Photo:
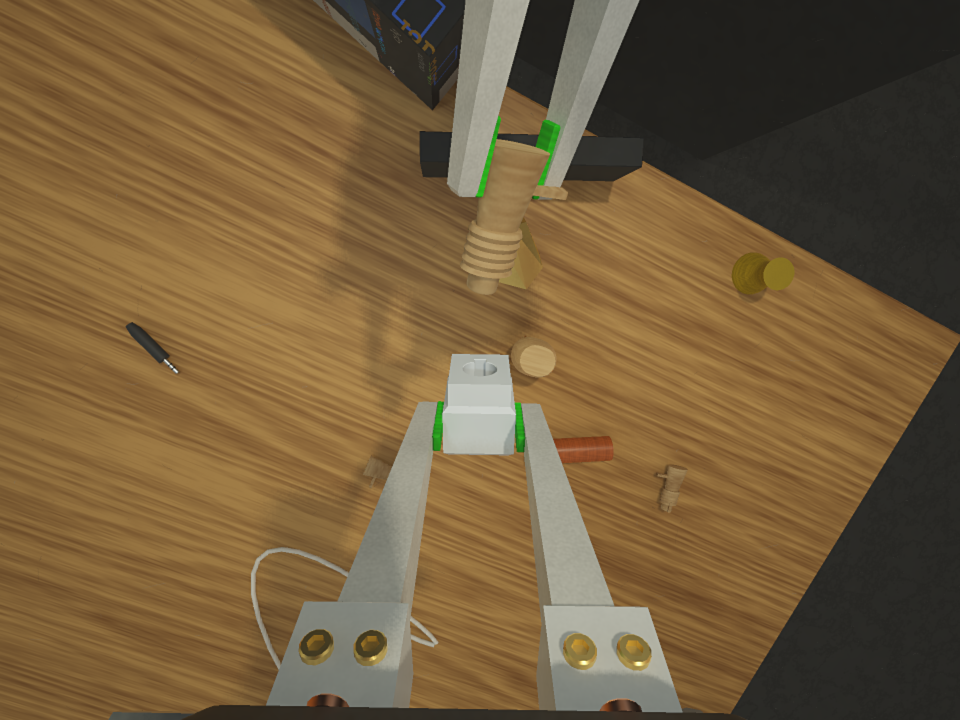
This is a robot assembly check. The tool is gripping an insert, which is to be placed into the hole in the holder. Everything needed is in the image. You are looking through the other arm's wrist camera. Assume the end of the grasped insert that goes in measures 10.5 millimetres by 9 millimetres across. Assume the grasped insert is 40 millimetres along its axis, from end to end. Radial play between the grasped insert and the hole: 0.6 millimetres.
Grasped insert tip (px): [481, 287]
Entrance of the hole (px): [479, 368]
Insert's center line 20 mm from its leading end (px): [498, 222]
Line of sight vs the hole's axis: 64°
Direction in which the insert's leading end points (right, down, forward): [-0.23, 0.80, 0.56]
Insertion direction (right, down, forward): [-0.02, 0.91, 0.42]
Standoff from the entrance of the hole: 23.4 mm
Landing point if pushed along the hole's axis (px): [480, 360]
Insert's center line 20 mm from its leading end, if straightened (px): [482, 217]
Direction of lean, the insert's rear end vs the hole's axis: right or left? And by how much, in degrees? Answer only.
12° right
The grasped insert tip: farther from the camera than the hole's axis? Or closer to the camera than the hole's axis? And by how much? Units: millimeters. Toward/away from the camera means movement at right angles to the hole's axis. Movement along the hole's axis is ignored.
6.0 mm farther
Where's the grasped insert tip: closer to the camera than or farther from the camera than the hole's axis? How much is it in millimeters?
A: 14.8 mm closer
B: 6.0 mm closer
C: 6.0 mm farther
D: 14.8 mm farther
C
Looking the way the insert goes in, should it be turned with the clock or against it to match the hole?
With it
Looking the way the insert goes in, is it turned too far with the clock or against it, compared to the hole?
Against it
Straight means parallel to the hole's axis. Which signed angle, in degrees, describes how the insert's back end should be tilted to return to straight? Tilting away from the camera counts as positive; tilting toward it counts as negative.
+10°
